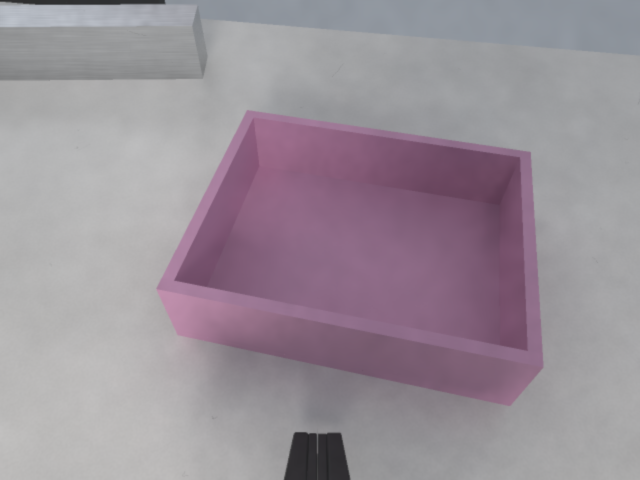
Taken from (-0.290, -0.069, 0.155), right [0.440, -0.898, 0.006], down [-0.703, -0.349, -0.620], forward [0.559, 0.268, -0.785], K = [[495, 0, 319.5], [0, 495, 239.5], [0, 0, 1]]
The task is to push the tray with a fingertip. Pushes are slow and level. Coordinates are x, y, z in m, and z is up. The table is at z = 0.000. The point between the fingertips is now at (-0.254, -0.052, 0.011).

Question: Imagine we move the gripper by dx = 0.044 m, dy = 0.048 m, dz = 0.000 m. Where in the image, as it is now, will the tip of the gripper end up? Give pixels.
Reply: (250, 269)

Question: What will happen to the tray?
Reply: It slides, and turns clockwise by about 25° (seen from above).

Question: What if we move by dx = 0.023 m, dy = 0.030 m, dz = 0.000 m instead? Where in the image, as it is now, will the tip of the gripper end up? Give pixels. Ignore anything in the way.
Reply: (265, 338)
